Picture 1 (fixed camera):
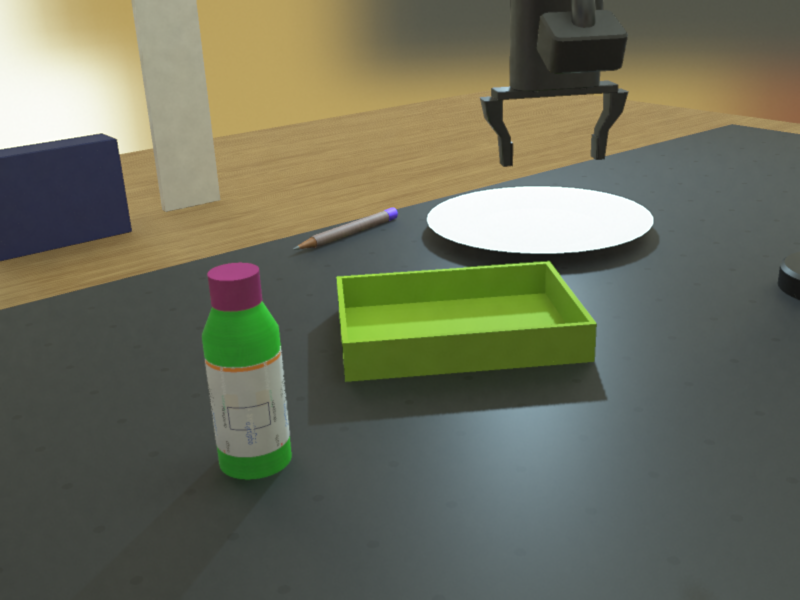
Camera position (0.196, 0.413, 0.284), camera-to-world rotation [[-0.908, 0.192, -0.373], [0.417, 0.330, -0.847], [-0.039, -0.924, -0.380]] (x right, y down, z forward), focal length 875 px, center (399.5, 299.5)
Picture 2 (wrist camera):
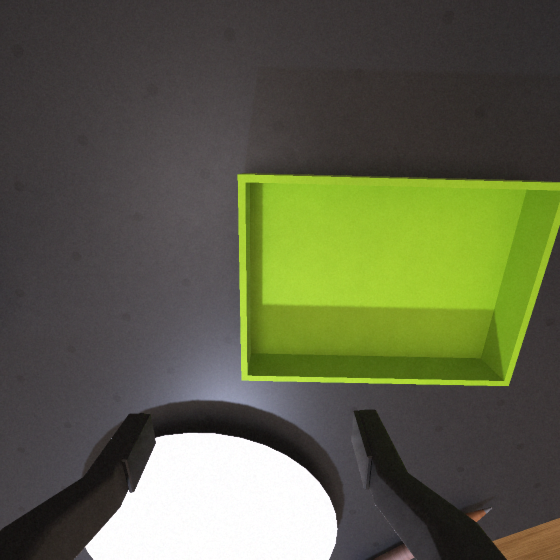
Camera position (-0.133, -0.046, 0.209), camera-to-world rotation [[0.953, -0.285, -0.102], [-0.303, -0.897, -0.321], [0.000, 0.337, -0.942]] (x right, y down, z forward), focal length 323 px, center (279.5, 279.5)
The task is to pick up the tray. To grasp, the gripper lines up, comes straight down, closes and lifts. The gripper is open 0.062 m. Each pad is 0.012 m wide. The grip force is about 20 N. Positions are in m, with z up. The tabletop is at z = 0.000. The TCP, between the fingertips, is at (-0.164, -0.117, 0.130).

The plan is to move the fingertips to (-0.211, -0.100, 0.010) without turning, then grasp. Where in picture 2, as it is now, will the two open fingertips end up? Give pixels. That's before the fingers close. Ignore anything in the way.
(144, 286) and (238, 284)

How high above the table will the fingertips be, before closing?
0.010 m

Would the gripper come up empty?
Yes

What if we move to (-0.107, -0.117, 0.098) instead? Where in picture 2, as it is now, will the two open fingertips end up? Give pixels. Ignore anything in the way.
(318, 330) and (479, 327)

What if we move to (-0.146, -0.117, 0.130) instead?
(208, 413) and (411, 410)
